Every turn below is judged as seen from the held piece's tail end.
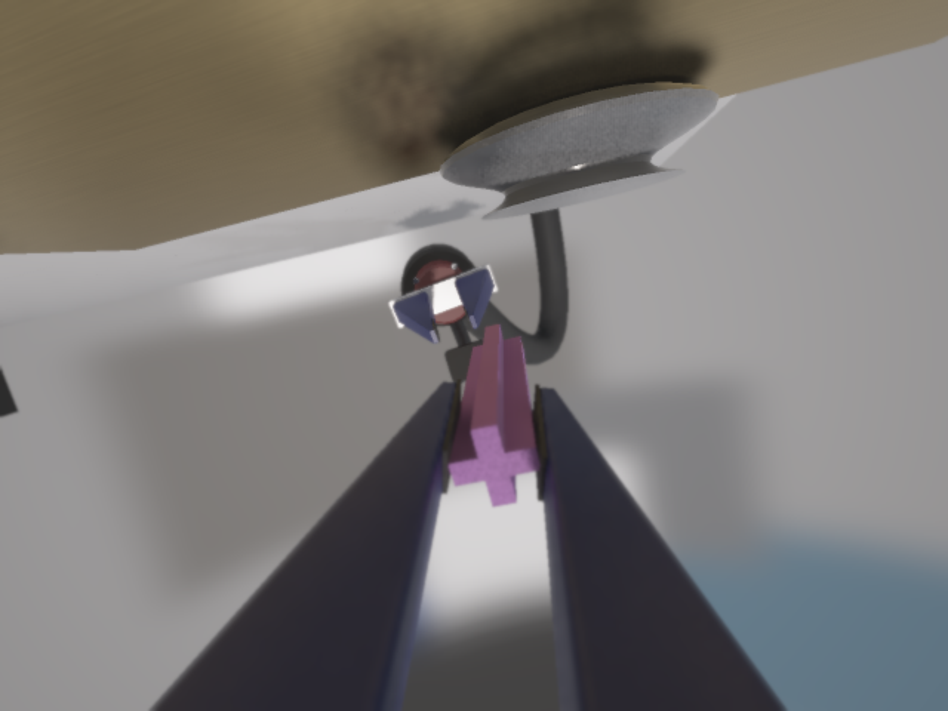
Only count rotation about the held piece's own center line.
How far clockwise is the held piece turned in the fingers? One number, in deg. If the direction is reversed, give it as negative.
-16
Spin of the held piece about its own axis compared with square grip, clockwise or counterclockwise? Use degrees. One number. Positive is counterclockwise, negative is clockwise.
16
